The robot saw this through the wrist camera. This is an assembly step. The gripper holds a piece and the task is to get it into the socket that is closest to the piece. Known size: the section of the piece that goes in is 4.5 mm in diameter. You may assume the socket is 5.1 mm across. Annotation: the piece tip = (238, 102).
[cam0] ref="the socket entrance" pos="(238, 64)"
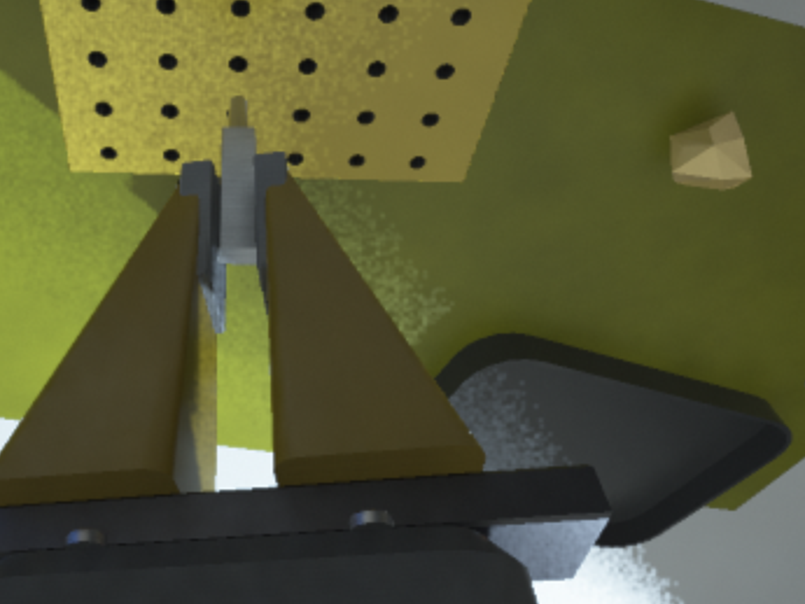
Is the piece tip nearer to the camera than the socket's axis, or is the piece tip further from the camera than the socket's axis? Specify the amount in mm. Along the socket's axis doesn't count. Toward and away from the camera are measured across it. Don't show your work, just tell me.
0 mm

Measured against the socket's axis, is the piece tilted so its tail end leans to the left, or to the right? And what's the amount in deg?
0°
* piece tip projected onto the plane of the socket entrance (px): (238, 64)
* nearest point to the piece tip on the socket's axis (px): (238, 102)
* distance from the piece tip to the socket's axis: 0 mm
